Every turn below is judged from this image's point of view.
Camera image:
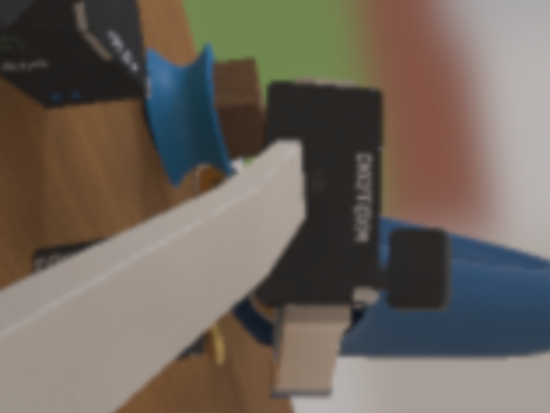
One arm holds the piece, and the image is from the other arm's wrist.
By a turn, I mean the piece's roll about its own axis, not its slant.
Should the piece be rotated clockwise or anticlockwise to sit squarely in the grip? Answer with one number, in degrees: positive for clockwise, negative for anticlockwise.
0
